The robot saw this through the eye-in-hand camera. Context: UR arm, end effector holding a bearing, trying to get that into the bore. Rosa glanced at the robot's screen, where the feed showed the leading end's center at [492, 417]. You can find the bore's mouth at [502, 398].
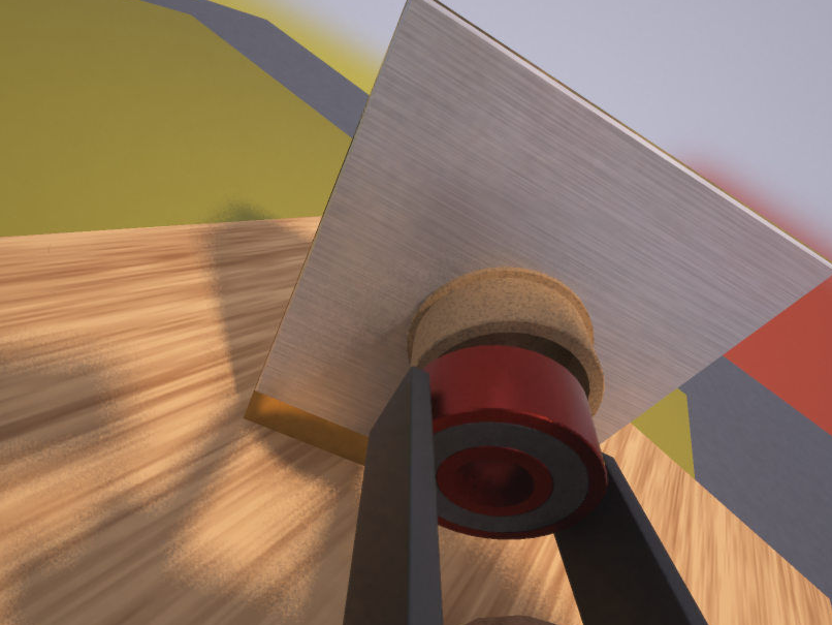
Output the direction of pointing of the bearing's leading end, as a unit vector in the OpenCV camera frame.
[0.17, -0.60, 0.78]
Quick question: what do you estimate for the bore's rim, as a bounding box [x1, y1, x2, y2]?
[421, 332, 589, 450]
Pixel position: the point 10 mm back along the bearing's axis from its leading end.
[492, 451]
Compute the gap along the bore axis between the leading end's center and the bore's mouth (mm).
11.4 mm
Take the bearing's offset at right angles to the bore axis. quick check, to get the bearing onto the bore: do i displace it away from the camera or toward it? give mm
away from the camera, 5.6 mm
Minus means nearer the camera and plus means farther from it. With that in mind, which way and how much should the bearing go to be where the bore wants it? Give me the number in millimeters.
+5.6 mm
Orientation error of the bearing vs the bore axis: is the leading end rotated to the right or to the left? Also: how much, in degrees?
right, 3 degrees
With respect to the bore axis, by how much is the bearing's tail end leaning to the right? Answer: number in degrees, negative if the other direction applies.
-3
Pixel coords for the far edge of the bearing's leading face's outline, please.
[498, 473]
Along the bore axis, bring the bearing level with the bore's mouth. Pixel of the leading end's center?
[489, 383]
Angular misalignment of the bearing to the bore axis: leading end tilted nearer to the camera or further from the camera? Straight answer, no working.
further
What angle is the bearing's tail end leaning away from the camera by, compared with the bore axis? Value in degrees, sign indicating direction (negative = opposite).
-2
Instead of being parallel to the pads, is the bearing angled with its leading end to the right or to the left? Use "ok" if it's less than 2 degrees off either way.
right
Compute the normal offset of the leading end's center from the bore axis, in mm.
6.3 mm
